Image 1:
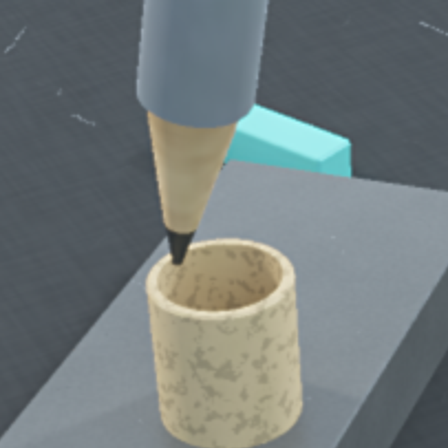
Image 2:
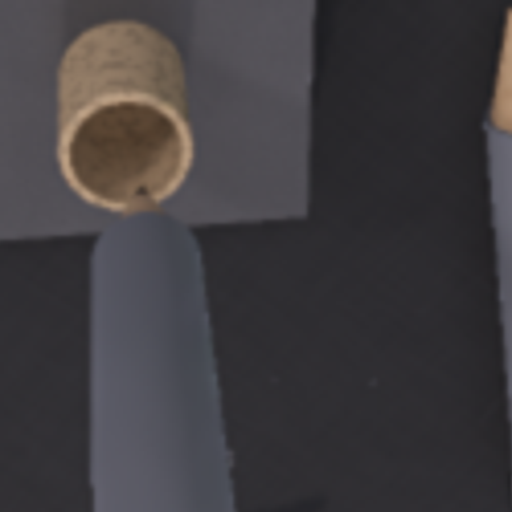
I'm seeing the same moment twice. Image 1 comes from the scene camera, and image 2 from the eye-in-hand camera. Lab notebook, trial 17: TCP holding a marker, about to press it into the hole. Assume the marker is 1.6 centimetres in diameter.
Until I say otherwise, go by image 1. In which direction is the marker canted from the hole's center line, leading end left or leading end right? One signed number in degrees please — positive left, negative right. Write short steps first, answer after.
Leading end at (177, 262)
30 mm back along its center line: (197, 79)
If it were straight, that would be at (157, 71)
The difference has a component of 38.5 px right
At about 7.47 px/mm, that's 38.5 / 7.47 = 5.2 mm
Its tail end leans asin(5.2 / 30) = 10° that way, so its leading end points left
=> 10
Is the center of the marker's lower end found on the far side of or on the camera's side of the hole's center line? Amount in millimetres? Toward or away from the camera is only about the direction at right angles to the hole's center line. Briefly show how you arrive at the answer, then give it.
Image 1: leading end at (177, 262), hole at (220, 276)
Image 2: leading end at (141, 191), hole at (126, 153)
Let g be the gap along the axis, d the offset away from image 1's camera, and s the offset to the right in image 1
s ≈ -5.9 mm
In image 1 it looks 2.5 mm out along the axis: 0.85 g + 0.53 d + 0.01 s = 2.5
In image 2 it looks 2.0 mm across the axis (right is positive): -0.9 d - 0.44 s = 2.0
Solving: g = 2.6 mm, d = 0.7 mm
=> 0.7 mm to the far side
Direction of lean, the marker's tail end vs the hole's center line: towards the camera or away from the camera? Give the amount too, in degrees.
5° towards
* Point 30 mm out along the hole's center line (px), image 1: (203, 87)
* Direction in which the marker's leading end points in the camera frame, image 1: [-0.11, 0.73, 0.67]
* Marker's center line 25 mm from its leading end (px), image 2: (145, 255)
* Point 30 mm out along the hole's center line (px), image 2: (133, 262)
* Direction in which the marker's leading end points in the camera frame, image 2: [0.01, -0.59, 0.80]
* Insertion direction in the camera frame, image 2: [-0.01, -0.73, 0.68]
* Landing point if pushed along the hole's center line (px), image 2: (140, 183)
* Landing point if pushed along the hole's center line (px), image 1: (178, 278)
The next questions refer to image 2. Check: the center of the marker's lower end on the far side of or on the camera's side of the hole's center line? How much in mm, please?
5.6 mm to the far side
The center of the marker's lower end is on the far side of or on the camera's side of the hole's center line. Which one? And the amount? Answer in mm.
5.6 mm to the far side
